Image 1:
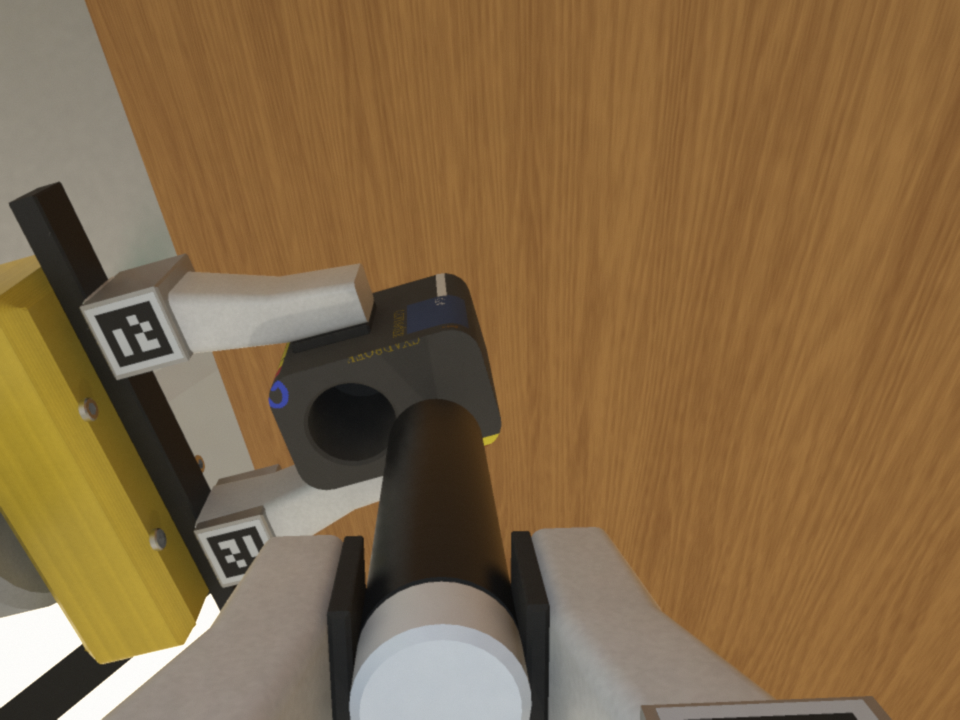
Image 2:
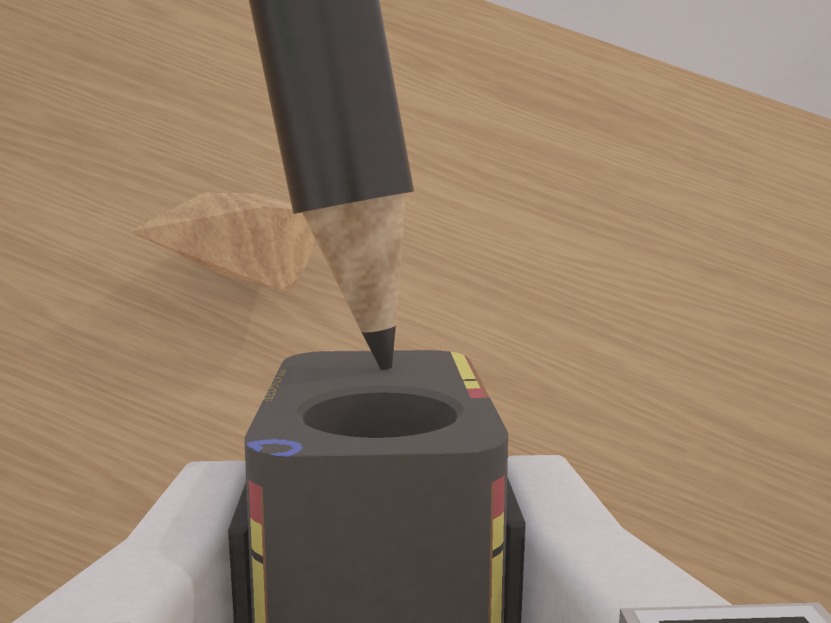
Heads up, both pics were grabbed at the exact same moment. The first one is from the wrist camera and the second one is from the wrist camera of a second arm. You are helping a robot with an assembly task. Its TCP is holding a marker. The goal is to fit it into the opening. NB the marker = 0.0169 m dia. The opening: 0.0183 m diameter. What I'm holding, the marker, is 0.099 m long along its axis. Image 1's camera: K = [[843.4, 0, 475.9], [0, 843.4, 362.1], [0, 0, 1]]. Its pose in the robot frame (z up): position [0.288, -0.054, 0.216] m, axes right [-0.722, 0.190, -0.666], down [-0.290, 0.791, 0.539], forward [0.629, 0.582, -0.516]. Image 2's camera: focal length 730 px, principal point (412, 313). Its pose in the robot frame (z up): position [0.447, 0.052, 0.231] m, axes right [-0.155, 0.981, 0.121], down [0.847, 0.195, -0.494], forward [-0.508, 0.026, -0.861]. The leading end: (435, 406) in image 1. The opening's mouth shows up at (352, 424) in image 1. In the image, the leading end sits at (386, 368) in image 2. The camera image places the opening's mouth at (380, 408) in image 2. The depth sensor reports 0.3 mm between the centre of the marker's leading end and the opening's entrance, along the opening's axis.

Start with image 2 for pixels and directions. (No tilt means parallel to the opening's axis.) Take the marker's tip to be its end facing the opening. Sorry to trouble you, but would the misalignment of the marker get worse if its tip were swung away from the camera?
No

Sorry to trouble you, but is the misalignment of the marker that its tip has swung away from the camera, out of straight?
No

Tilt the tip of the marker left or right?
Left

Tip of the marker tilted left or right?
Right

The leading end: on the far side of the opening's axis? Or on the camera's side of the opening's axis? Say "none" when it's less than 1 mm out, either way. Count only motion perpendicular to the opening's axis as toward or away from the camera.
Far side
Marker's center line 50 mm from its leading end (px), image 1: (436, 501)
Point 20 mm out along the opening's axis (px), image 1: (345, 475)
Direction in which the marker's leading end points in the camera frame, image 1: [-0.05, -0.23, 0.97]
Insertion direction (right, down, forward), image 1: [-0.07, -0.41, 0.91]
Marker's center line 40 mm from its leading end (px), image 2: (330, 82)
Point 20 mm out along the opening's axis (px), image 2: (379, 240)
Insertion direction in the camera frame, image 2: [0.00, 0.98, 0.18]
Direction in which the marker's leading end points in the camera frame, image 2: [0.18, 0.97, 0.15]
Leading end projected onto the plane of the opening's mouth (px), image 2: (386, 370)
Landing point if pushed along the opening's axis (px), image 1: (435, 405)

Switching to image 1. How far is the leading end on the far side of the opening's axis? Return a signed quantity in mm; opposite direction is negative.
-5.1
